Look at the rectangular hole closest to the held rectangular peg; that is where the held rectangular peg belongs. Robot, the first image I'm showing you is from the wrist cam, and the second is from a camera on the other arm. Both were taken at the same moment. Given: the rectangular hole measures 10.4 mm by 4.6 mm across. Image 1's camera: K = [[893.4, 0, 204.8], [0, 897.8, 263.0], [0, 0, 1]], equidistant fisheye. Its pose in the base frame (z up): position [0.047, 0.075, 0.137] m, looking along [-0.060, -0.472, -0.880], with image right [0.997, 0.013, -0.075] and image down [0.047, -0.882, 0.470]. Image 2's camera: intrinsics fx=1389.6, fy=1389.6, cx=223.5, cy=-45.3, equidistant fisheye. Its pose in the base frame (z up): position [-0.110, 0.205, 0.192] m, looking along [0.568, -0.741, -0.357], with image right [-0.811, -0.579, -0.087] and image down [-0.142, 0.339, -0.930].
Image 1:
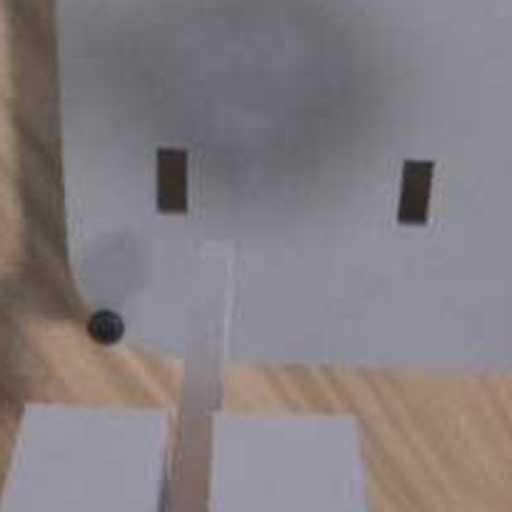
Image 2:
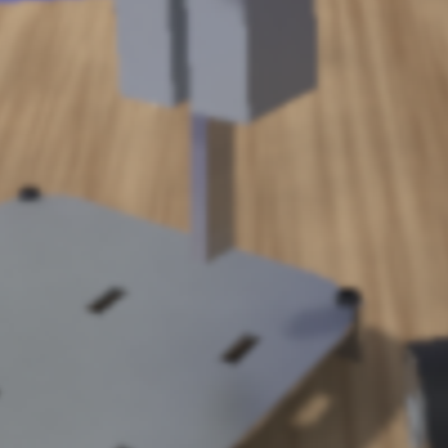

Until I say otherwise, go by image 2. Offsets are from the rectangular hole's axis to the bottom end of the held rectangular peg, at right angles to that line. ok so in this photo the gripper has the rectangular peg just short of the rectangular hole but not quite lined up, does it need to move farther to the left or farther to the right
farther to the right
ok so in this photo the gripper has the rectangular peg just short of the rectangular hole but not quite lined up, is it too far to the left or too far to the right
too far to the left
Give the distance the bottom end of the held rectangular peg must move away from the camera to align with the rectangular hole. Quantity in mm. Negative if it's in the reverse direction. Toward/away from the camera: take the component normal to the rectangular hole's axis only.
-8.1
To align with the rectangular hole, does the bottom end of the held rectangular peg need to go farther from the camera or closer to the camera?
Closer
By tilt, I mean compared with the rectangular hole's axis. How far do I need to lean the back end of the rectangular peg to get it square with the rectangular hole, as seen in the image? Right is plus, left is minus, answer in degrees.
-6°
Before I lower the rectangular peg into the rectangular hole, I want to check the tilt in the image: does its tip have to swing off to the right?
Yes
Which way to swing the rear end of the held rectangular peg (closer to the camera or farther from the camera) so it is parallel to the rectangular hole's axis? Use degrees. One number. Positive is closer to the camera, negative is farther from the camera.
8
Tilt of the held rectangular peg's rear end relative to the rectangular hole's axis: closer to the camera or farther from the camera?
Farther
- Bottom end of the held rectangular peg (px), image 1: [216, 271]
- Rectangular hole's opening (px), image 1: [171, 181]
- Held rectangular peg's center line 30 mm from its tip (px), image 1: [196, 450]
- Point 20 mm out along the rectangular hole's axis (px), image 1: [154, 243]
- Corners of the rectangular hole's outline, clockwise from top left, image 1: [155, 148], [187, 149], [187, 215], [156, 213]
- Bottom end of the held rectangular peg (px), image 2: [212, 253]
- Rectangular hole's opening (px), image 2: [240, 348]
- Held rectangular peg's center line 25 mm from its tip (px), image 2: [213, 139]
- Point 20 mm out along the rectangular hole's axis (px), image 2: [232, 269]
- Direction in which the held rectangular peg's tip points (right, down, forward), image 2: [-0.01, 0.97, 0.23]
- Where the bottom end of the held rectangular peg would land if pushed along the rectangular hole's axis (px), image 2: [220, 327]
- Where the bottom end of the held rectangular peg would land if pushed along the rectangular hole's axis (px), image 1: [224, 209]
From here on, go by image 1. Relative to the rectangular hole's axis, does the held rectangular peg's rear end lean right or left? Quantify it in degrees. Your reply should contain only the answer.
Right, 2°
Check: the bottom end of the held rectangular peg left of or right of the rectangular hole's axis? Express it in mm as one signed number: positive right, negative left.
8.5
